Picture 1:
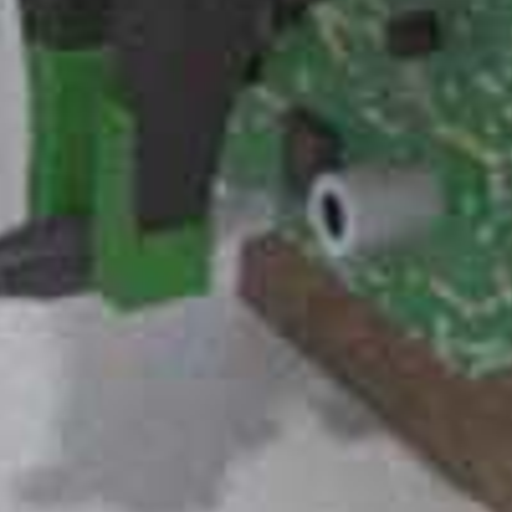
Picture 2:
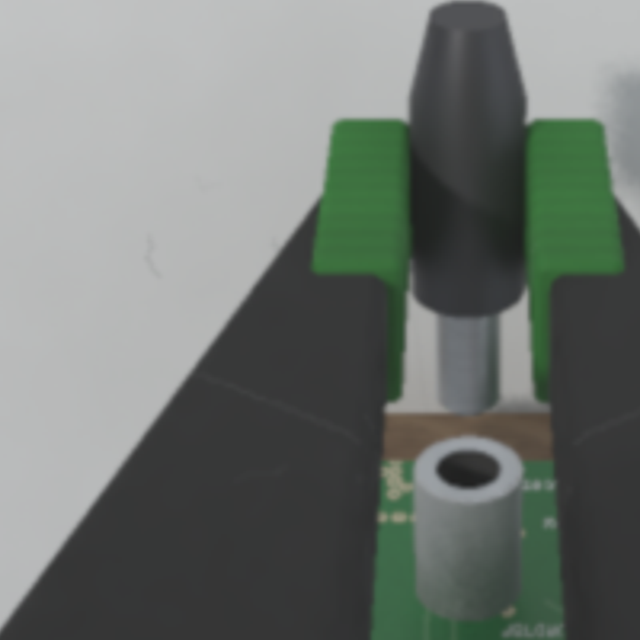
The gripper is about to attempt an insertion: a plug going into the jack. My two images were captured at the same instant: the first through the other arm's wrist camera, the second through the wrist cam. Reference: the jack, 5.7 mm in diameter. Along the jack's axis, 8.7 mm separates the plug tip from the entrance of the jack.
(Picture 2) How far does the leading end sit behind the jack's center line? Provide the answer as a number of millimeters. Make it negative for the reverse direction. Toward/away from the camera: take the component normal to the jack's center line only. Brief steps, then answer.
Picture 2: leading end at (468, 403), jack at (468, 469)
Picture 1: leading end at (269, 206), jack at (332, 215)
Let g be the gap along the axis, d the offset away from picture 2's camera, and s the offset to the right in picture 2
s ≈ 0.0 mm
In picture 2 it looks 5.3 mm out along the axis: 0.81 g + 0.58 d = 5.3
In picture 1 it looks -2.6 mm across the axis (down is positive): 0.85 d - 0.53 s = -2.6
Solving: g = 8.7 mm, d = -3.1 mm
Answer: -3.1

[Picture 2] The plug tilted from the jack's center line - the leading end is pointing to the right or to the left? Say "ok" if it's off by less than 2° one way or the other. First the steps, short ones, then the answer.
Leading end at (468, 403)
30 mm back along its center line: (467, 76)
If it were straight, that would be at (468, 76)
The difference has a component of 0.2 px to the left
At about 12.66 px/mm, that's 0.2 / 12.66 = 0.0 mm
Its rear end leans asin(0.0 / 30) = 0° that way
Answer: ok
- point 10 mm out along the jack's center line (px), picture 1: (257, 233)
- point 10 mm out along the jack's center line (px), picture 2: (468, 369)
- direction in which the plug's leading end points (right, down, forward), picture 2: [0.00, 0.95, 0.31]
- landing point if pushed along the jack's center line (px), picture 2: (468, 491)
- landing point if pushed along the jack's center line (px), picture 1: (334, 191)

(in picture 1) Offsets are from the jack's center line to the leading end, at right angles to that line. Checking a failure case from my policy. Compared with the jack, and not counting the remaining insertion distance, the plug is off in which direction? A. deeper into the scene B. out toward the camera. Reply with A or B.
B

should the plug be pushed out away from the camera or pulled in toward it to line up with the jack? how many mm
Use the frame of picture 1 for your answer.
pushed out away from the camera, 1.6 mm
